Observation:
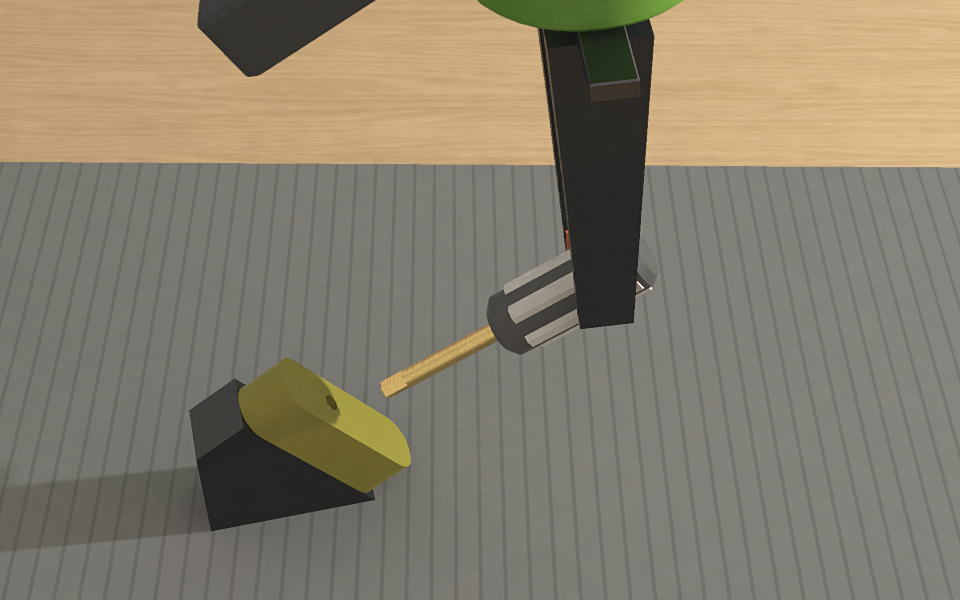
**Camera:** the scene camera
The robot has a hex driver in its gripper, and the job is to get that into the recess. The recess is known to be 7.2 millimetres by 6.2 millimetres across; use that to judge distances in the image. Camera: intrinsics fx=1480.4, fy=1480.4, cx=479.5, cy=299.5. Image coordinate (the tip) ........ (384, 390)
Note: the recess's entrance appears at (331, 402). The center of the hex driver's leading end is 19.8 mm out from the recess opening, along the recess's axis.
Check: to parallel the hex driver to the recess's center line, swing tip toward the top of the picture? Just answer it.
No
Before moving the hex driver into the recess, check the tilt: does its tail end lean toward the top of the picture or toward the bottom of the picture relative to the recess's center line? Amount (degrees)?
Down, 5.1°
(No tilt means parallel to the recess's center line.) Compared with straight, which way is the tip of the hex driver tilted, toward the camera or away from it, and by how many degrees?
Away from the camera, 1.7°
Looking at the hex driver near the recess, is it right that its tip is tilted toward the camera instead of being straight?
No
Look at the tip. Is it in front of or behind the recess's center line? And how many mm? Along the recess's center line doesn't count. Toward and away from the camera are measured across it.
Behind, 1.2 mm
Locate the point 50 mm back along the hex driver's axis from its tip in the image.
(499, 329)
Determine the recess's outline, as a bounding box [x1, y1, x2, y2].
[325, 394, 337, 410]
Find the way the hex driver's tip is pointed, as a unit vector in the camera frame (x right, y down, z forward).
[-0.83, 0.45, 0.34]
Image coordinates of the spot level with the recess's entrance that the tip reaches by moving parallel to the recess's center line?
(343, 417)
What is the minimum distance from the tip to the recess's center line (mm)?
7.3 mm
